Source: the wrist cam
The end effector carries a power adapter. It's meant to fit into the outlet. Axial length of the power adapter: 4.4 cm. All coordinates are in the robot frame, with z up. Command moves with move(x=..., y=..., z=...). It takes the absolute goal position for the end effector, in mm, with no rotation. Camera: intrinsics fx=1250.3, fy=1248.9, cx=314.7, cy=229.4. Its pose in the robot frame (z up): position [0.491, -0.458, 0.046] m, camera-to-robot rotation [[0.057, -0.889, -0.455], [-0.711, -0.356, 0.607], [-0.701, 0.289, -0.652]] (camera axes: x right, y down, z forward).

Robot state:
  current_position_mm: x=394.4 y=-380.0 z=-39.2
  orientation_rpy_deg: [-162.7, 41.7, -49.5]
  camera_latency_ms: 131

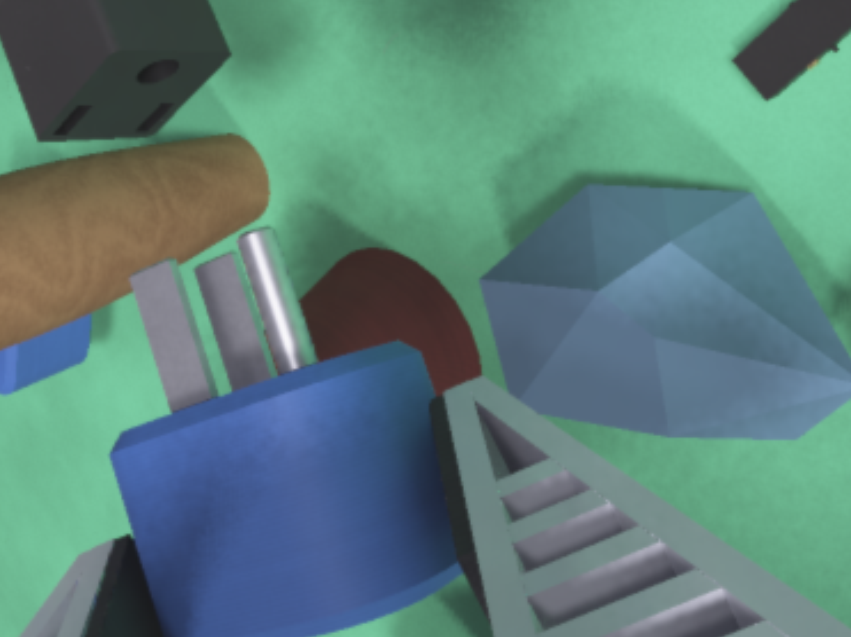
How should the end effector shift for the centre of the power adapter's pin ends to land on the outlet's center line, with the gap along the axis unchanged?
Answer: move(x=393.2, y=-378.6, z=-37.6)
